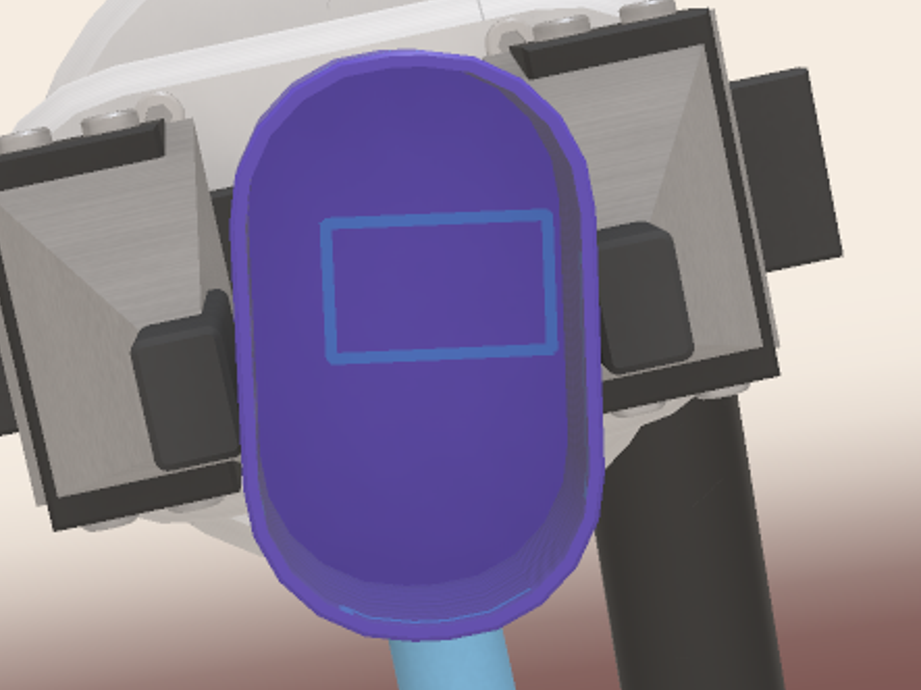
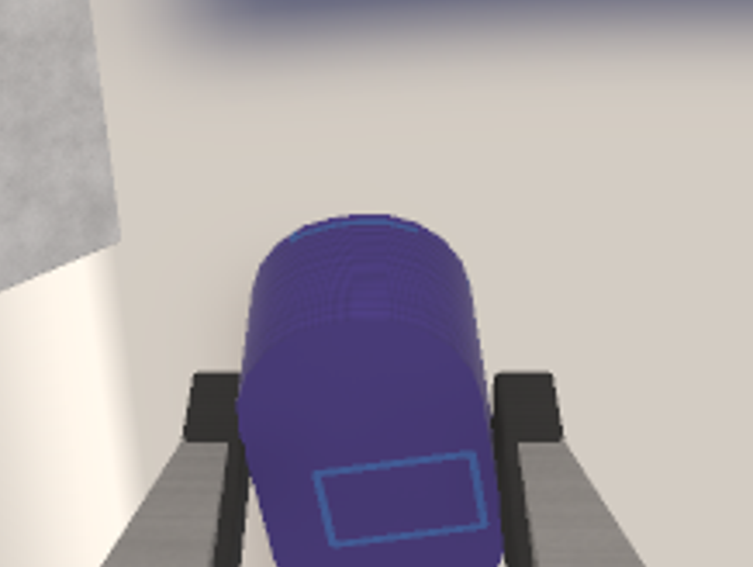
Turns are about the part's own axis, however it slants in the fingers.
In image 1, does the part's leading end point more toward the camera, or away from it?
toward
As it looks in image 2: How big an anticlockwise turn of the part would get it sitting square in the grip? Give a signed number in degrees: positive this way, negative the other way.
-10
